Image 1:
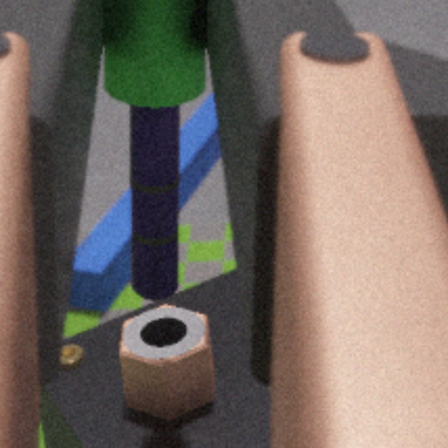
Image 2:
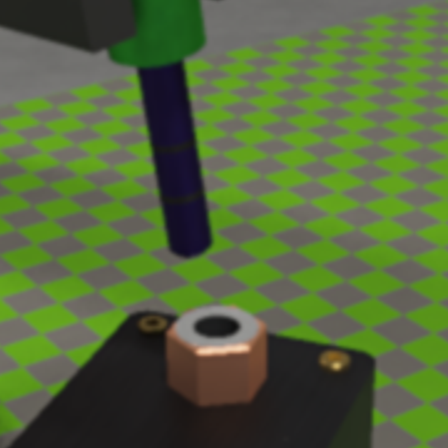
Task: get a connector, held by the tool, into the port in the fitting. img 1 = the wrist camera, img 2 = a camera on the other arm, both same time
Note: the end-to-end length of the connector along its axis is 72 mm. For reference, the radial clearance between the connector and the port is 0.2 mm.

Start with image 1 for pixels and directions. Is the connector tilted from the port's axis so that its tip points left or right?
Left
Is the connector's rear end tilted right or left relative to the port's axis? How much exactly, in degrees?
Right, 7°
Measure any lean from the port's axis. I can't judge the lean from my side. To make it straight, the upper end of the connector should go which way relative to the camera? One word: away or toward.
away
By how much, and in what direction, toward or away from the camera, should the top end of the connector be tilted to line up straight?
4° away from the camera
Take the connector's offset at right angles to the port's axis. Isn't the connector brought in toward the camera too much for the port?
Yes
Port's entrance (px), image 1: (163, 332)
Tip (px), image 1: (154, 290)
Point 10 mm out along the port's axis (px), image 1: (155, 269)
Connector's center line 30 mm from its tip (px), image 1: (154, 84)
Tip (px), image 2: (191, 250)
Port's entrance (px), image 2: (216, 327)
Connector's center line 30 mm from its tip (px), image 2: (157, 47)
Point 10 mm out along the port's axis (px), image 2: (216, 263)
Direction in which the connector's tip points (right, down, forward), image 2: [0.14, 0.85, 0.50]
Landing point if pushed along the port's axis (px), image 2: (193, 313)
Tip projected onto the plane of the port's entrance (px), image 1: (163, 355)
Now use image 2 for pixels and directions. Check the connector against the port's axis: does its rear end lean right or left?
Left
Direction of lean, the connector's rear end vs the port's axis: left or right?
Left
